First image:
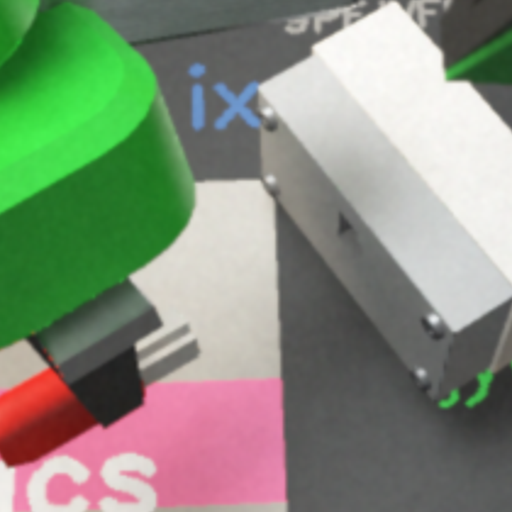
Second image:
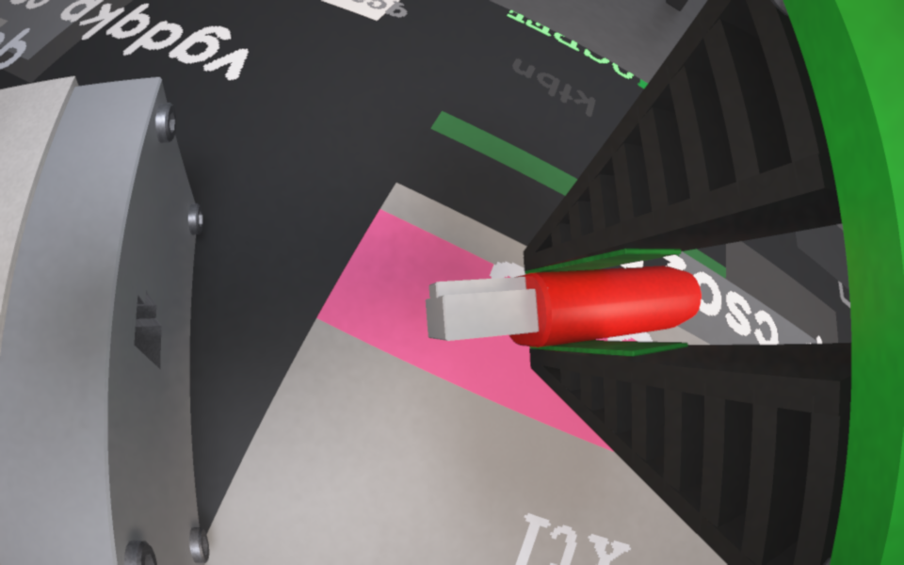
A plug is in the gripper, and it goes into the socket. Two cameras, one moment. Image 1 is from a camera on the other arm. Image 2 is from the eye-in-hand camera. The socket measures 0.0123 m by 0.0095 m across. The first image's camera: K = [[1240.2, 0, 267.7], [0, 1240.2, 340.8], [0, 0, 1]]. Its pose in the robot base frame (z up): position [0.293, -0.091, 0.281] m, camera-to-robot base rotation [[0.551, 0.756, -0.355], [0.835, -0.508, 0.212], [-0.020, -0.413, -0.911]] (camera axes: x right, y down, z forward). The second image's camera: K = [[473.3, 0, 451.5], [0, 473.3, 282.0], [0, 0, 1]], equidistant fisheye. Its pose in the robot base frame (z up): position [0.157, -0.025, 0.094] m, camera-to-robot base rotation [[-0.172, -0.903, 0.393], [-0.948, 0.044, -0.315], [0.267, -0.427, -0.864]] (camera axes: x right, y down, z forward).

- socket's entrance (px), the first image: [347, 234]
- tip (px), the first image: [187, 331]
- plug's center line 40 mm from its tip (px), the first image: [31, 421]
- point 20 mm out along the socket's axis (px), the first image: [276, 277]
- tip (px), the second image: [434, 318]
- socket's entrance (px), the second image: [149, 334]
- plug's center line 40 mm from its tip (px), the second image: [640, 299]
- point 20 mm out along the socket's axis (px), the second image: [277, 328]
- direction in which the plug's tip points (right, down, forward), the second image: [-0.96, 0.06, -0.28]
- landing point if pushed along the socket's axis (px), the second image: [149, 333]
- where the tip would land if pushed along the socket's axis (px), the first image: [347, 235]
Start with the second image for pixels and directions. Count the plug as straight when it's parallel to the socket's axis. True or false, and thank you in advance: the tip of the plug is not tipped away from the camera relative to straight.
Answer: False
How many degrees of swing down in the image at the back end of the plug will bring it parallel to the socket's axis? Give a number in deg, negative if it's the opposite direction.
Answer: 1
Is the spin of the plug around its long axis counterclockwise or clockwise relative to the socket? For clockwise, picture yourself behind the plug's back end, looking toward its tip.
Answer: counterclockwise
